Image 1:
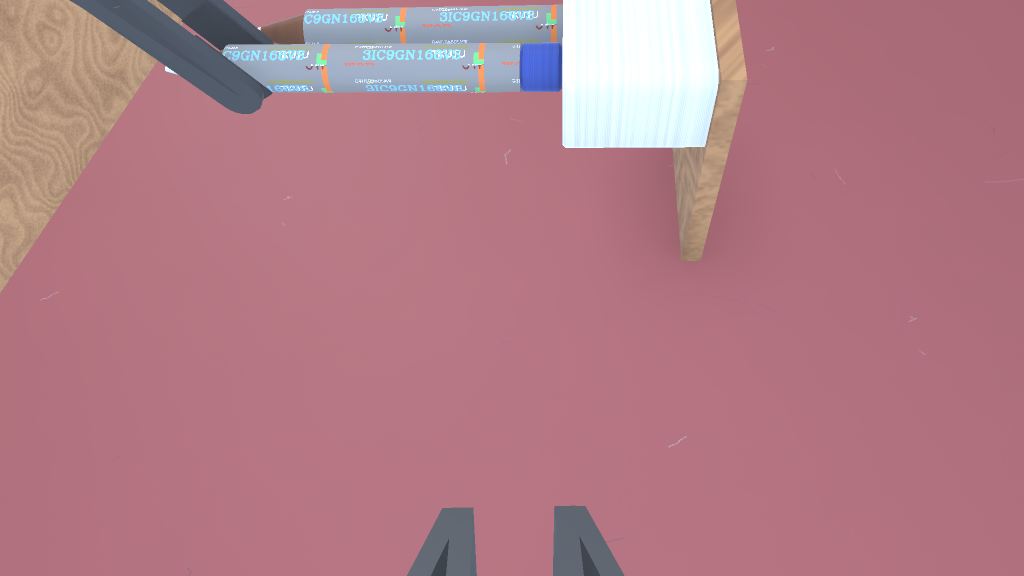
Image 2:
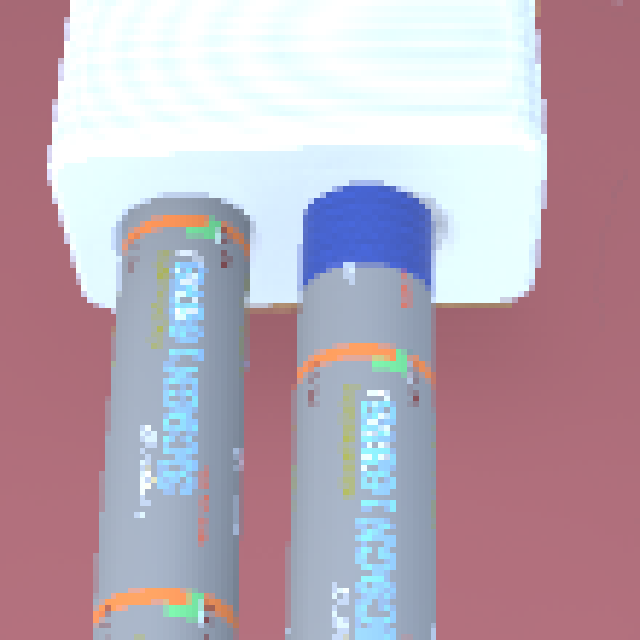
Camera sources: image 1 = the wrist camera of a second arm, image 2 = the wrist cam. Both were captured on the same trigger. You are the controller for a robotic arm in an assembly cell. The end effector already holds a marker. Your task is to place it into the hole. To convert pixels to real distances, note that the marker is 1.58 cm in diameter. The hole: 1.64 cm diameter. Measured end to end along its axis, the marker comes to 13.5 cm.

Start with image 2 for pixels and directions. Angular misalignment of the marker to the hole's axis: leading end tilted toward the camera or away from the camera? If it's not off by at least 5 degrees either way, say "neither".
neither
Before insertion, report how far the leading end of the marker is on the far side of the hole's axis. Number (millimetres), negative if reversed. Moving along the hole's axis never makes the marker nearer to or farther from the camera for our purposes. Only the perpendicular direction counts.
-3
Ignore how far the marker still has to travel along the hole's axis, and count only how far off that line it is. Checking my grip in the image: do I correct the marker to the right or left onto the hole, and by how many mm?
Right, 2 mm
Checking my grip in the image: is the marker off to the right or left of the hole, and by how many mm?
Left, 2 mm
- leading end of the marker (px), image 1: (562, 67)
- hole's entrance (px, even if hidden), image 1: (562, 78)
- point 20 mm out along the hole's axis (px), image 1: (502, 79)
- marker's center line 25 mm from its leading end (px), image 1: (486, 67)
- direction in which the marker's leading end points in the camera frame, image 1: [1.00, 0.02, -0.08]
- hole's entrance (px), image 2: (381, 234)
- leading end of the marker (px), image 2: (367, 219)
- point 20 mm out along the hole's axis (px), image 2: (382, 362)
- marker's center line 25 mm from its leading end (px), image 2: (365, 383)
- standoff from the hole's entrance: 0 mm
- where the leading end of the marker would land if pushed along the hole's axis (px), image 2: (367, 217)
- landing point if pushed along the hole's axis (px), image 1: (562, 67)
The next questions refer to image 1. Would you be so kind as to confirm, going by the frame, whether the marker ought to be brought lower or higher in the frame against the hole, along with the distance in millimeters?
Lower, 3 mm
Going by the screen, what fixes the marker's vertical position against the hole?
Bring it lower
